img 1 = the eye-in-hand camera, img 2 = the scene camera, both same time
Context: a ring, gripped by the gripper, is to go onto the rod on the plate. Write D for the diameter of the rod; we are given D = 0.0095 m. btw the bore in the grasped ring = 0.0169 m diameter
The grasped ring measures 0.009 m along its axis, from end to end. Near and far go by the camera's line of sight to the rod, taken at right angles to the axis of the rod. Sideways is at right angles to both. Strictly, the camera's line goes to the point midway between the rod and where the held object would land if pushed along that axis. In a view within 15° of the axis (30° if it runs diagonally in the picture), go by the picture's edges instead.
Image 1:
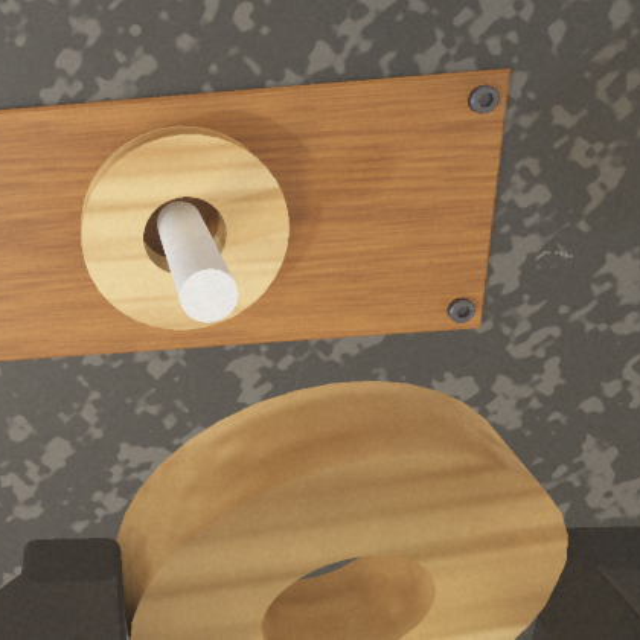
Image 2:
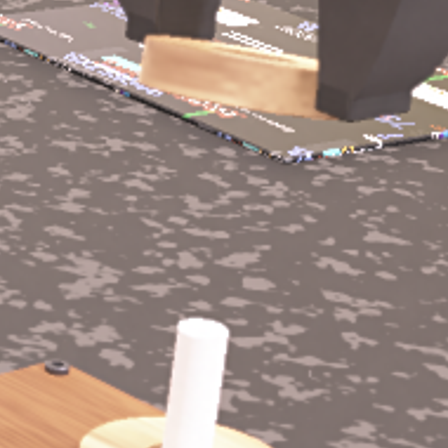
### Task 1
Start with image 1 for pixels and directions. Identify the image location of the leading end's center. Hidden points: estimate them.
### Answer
(310, 530)
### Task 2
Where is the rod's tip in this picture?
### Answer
(209, 296)
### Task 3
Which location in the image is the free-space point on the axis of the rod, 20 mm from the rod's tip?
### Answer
(233, 357)
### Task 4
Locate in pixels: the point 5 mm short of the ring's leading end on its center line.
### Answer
(330, 573)
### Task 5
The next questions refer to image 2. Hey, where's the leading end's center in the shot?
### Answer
(245, 100)
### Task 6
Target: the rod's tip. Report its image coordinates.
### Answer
(203, 328)
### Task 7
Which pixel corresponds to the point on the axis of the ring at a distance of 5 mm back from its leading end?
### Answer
(250, 75)
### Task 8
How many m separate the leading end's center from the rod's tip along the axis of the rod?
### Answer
0.0454 m
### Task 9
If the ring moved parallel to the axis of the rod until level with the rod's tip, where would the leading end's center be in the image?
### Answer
(215, 317)
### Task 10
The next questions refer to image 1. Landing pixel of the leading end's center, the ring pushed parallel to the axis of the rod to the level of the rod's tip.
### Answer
(227, 331)
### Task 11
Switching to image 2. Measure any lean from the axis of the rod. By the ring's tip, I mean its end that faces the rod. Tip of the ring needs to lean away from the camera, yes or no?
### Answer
Yes
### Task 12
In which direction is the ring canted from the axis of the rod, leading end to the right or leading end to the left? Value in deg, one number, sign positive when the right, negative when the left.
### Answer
-3
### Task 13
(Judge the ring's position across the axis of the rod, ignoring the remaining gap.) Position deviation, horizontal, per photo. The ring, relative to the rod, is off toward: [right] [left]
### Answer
Right
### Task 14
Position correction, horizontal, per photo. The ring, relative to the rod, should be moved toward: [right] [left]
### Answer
Left
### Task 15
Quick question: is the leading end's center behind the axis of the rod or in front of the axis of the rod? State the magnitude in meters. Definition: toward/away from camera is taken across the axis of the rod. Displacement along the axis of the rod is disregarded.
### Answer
0.0070 m behind
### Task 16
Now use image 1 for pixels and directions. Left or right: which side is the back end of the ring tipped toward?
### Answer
Right
